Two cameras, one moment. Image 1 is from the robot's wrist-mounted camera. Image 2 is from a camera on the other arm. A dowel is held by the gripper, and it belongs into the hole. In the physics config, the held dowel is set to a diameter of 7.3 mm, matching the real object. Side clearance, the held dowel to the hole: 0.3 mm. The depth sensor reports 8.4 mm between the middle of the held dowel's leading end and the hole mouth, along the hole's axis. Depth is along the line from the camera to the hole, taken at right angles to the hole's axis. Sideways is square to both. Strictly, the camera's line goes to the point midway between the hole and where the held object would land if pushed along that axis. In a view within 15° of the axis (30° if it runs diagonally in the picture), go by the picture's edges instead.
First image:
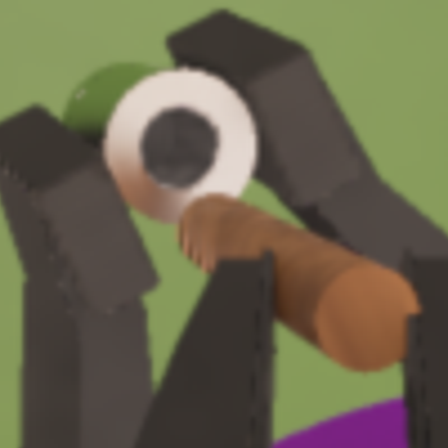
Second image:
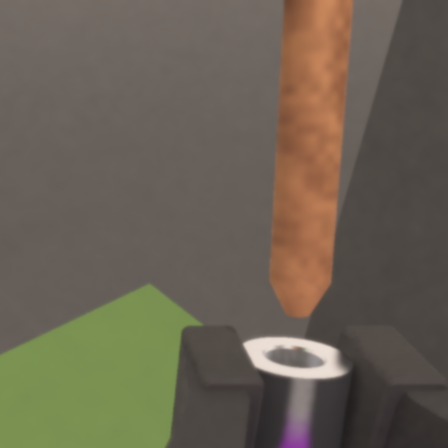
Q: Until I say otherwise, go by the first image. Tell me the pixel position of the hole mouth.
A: (181, 147)
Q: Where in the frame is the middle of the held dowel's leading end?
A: (205, 225)
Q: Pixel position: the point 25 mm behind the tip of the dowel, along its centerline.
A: (270, 262)
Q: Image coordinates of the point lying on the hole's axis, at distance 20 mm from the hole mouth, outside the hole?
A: (236, 165)
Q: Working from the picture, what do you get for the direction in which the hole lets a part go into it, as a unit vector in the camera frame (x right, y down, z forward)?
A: [-0.24, 0.00, 0.97]
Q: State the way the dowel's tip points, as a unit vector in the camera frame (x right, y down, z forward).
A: [-0.20, 0.00, 0.98]
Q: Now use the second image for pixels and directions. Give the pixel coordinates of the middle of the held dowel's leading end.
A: (297, 313)
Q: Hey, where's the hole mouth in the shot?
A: (294, 356)
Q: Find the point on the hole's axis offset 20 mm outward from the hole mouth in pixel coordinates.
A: (311, 216)
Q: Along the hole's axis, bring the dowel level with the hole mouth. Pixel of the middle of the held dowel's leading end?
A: (290, 373)
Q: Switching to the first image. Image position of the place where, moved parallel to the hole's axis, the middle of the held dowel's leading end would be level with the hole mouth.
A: (183, 215)
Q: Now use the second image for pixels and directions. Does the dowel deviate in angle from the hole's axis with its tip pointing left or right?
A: right
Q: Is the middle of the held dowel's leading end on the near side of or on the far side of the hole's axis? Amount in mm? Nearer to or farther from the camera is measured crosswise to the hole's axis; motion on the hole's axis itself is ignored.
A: near side, 6.7 mm
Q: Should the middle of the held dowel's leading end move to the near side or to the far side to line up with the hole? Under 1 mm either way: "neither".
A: far side
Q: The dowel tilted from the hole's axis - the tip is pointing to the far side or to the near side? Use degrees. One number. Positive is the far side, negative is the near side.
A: 0
